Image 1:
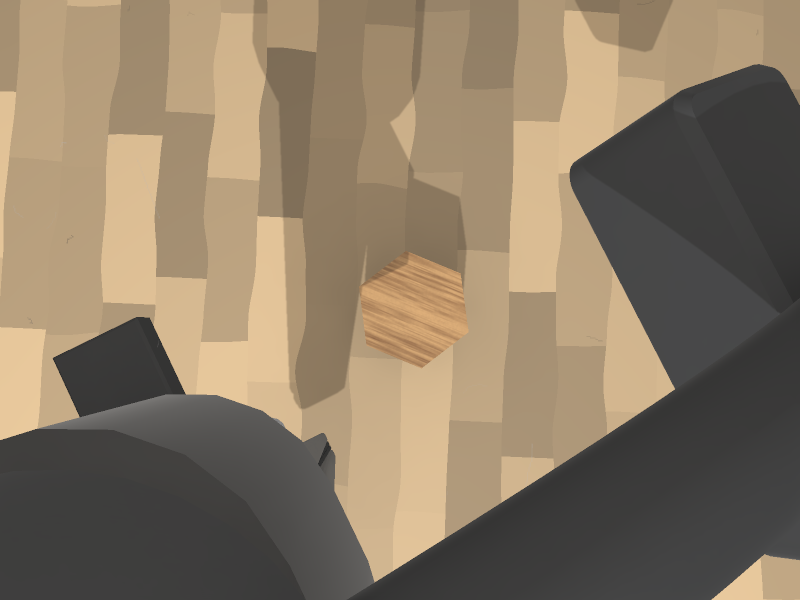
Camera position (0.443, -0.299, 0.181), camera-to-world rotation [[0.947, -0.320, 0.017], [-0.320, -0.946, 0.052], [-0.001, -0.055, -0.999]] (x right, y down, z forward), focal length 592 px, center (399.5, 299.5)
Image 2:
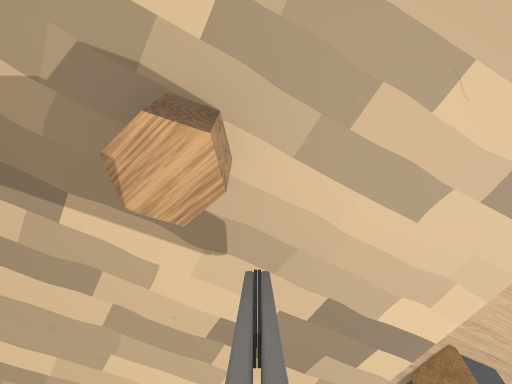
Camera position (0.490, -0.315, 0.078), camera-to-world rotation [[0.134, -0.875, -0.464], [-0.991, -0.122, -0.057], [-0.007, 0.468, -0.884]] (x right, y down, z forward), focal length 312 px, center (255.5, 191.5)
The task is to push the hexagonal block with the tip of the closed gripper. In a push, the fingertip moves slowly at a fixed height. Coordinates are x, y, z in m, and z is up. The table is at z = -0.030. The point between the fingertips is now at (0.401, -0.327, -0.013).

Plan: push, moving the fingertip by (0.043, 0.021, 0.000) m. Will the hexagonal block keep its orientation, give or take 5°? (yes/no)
no

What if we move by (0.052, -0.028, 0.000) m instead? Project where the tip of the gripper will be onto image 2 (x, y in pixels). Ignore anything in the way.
(365, 174)

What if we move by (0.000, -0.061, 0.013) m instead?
(422, 328)
